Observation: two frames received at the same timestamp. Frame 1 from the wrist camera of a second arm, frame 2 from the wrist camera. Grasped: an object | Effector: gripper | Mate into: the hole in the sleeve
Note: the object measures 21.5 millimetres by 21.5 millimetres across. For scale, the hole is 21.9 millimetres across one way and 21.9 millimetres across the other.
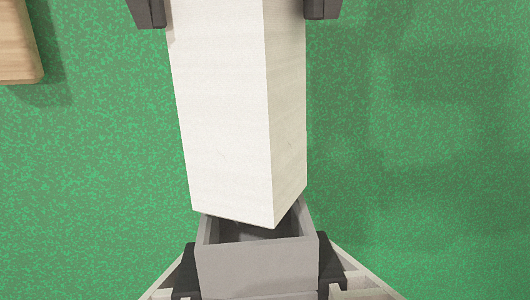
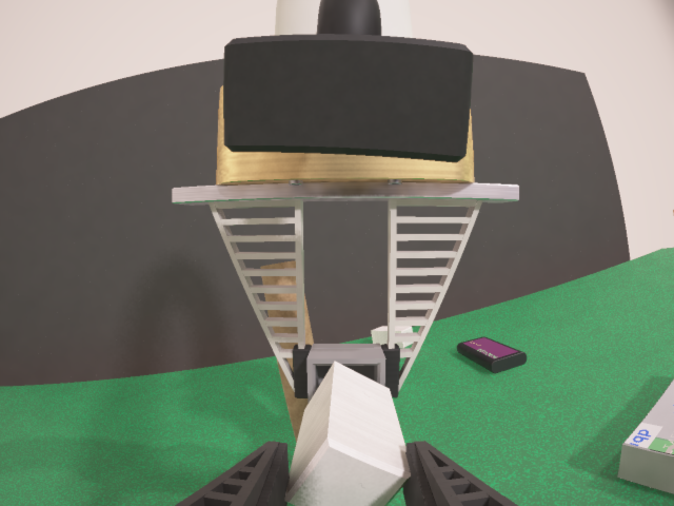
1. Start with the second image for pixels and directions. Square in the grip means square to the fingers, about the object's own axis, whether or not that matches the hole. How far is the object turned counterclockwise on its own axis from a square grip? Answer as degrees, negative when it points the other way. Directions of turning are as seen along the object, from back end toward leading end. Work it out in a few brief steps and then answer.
Across its leading end, its midline runs from (322, 386) to (370, 410)
Square in the fingers, that would run from (319, 398) to (374, 398)
So it's rolled about 30° clockwise
Final answer: -30
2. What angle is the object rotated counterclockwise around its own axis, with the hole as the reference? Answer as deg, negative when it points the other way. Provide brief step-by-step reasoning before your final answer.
Across its leading end, its midline runs from (322, 386) to (370, 410)
Matched to the hole, that would run from (319, 398) to (374, 398)
So it's rolled about 30° clockwise
Final answer: -30
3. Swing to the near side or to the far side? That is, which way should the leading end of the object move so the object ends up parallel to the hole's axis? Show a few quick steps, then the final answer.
Leading end at (346, 398)
50 mm back along its center line: (346, 488)
If it were straight, that would be at (346, 479)
The difference has a component of 8.7 px to the far side
At about 3.41 px/mm, that's 8.7 / 3.41 = 2.6 mm
Its back end leans asin(2.6 / 50) = 3° that way, so its leading end points to the near side
Final answer: Far side
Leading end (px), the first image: (253, 201)
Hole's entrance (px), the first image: (254, 210)
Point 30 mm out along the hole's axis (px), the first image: (245, 95)
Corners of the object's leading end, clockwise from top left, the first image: (200, 212), (239, 180), (301, 190), (271, 229)
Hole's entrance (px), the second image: (346, 395)
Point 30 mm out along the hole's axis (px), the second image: (346, 433)
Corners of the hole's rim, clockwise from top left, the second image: (314, 366), (377, 366), (376, 421), (316, 422)
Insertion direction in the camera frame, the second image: [0.03, 0.01, 1.00]
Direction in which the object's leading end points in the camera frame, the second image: [0.02, -0.04, 1.00]
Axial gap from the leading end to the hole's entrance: 2.7 mm
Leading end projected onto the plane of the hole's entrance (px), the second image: (346, 395)
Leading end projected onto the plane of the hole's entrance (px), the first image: (253, 209)
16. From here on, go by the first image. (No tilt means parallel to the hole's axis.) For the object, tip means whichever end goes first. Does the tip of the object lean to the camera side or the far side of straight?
It leans to the camera side, by 3°.
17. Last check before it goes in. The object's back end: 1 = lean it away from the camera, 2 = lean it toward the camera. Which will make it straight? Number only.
2
